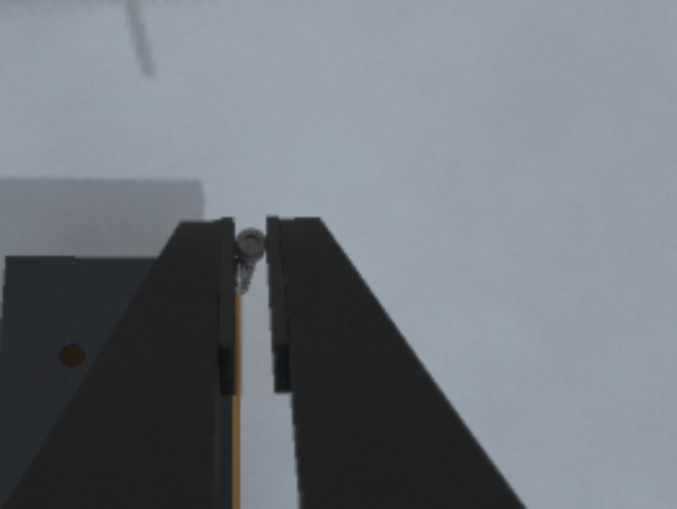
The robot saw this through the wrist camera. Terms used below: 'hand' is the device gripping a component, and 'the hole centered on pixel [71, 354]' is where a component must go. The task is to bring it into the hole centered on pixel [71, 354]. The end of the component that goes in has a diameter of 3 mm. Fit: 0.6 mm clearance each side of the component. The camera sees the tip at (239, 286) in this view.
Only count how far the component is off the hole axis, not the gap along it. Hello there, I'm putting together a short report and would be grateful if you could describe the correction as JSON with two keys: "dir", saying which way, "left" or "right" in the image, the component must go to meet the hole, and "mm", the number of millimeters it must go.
{"dir": "left", "mm": 28.9}
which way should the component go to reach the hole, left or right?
left
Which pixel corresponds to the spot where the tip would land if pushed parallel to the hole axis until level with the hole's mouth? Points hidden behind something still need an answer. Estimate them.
(236, 324)
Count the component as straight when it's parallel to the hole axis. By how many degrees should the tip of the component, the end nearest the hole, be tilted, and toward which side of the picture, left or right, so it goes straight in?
4° to the right
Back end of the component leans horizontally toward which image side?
Right
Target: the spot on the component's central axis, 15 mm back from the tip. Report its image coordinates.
(249, 249)
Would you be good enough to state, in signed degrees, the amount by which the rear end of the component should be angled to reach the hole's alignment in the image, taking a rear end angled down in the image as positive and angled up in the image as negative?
+5°
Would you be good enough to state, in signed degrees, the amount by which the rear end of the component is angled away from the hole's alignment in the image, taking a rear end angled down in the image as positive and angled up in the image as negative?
-5°
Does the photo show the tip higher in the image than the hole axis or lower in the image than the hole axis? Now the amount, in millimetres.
higher, 5.9 mm
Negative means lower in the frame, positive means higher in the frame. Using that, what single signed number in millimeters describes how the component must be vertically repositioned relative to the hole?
-5.9 mm
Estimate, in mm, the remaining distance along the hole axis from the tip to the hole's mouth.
Can't tell exactly from nearly end-on: about 14 to 35 mm. A side view would help.
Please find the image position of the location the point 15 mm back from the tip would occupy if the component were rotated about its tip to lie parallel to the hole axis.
(242, 257)
